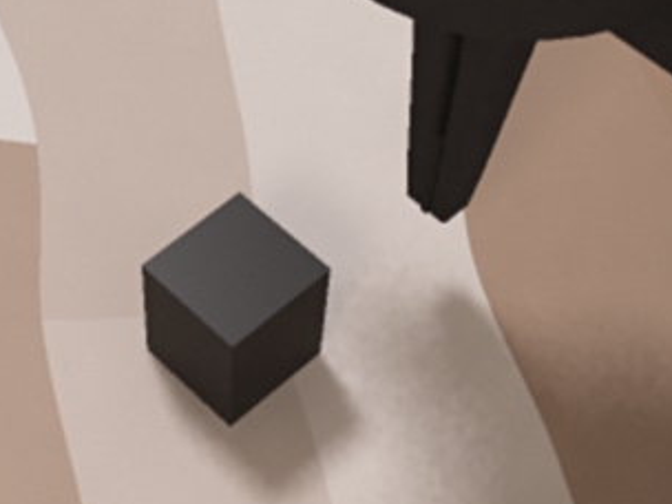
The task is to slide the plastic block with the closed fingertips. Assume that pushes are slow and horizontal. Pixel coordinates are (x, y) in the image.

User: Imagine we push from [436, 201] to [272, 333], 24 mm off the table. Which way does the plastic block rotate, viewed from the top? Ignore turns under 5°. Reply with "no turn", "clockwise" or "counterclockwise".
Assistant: clockwise
